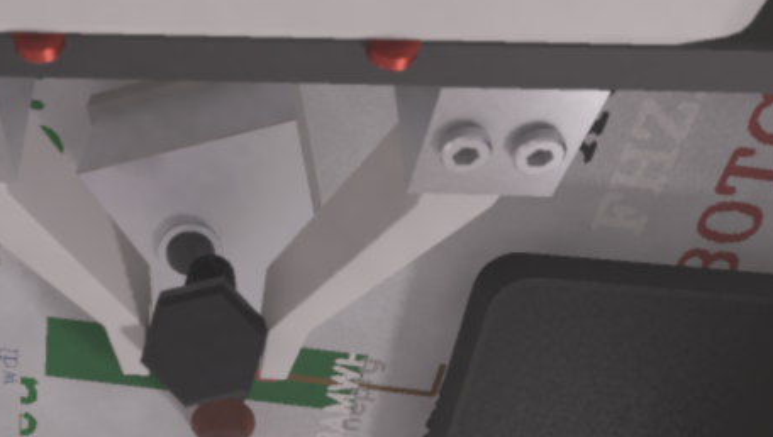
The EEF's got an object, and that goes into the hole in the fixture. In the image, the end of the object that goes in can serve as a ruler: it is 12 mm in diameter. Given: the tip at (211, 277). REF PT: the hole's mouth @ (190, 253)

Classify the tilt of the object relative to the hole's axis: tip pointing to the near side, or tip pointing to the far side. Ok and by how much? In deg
Far side, 18.4°

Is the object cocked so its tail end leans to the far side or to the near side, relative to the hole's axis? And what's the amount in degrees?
Near side, 18.4°

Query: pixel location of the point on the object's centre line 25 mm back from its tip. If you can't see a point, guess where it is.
(209, 296)

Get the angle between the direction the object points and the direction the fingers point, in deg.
44.9°

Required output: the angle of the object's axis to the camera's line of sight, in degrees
9.3°

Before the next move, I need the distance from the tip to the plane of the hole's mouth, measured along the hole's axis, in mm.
12.4 mm

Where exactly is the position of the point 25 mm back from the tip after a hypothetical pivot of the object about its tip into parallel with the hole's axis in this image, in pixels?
(209, 331)

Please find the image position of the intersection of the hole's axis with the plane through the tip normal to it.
(188, 276)

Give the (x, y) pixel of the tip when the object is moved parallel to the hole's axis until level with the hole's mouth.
(211, 254)

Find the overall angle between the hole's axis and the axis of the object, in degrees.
18.4°
